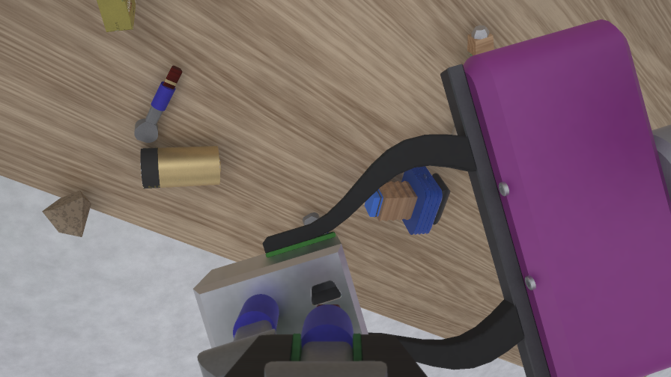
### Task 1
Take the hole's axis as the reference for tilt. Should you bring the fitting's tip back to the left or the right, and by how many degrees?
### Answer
The left, 3°

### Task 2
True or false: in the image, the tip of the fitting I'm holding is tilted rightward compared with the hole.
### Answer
True

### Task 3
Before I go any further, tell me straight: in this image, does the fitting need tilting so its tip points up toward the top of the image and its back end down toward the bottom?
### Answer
Yes

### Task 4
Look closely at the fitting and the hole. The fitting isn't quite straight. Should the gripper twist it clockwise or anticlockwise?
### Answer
anticlockwise

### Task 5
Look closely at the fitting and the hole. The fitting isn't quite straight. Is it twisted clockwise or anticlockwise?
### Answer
clockwise

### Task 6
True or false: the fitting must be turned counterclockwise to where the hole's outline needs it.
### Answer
True
